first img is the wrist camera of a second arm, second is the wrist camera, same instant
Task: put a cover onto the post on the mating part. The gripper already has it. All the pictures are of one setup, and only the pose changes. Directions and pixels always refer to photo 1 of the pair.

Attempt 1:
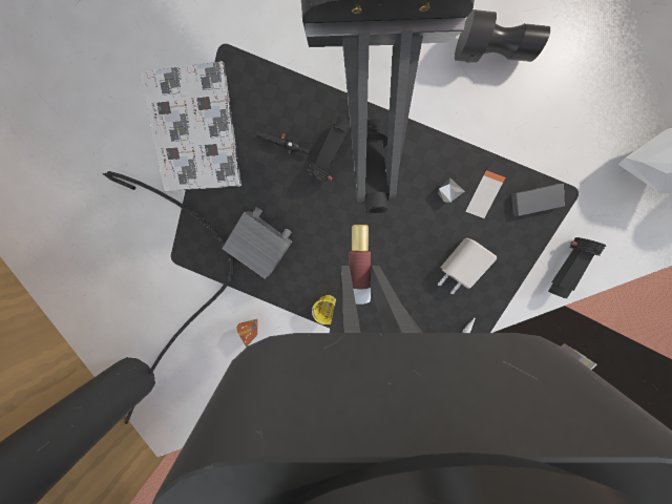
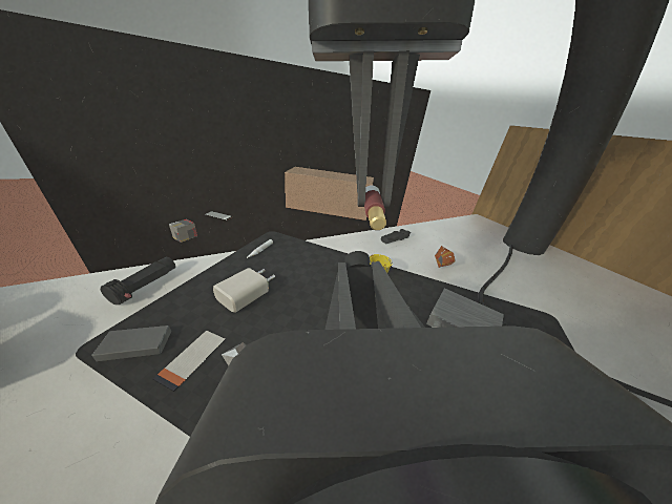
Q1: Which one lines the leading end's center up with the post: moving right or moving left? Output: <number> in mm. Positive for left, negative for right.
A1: 11.2

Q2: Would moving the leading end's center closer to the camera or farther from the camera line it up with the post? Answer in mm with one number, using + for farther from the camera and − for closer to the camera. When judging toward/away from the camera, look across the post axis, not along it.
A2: -23.4

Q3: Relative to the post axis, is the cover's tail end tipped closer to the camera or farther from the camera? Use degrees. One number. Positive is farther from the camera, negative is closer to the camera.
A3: 15

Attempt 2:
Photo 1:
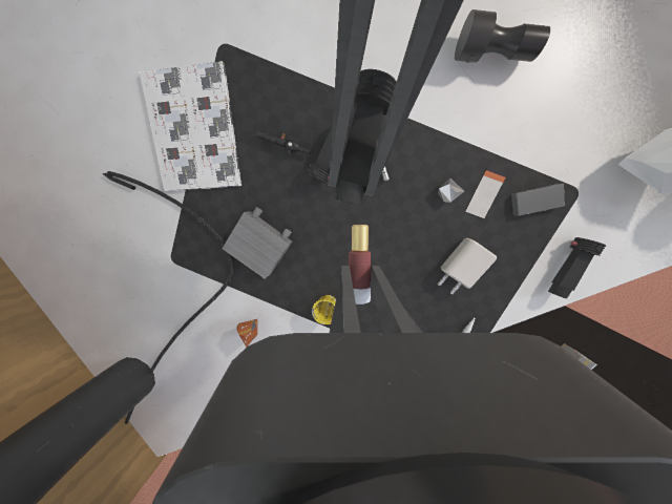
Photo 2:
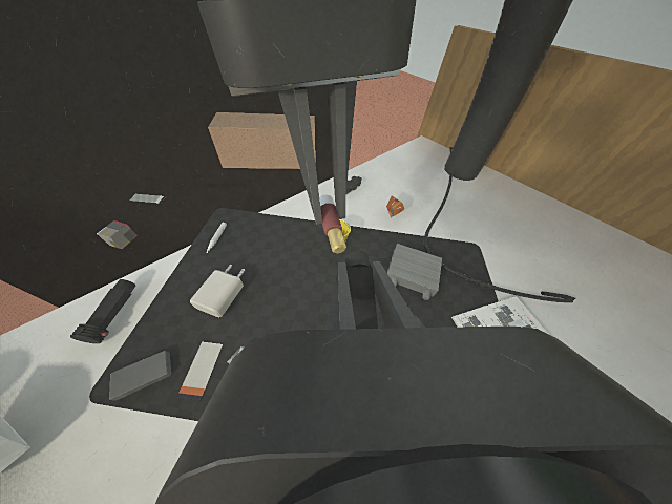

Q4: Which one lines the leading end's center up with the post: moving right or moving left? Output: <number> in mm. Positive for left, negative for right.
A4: -8.4

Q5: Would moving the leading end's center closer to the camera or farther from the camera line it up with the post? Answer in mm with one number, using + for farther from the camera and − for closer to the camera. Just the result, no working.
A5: 8.5

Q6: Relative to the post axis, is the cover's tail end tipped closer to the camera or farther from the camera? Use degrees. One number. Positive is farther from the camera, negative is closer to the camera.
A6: -6
